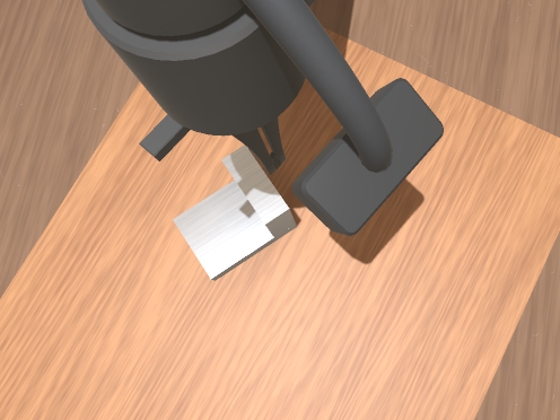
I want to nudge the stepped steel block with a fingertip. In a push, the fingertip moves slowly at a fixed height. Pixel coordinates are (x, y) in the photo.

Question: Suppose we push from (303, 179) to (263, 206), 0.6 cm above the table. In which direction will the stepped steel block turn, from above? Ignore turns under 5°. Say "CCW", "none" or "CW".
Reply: none
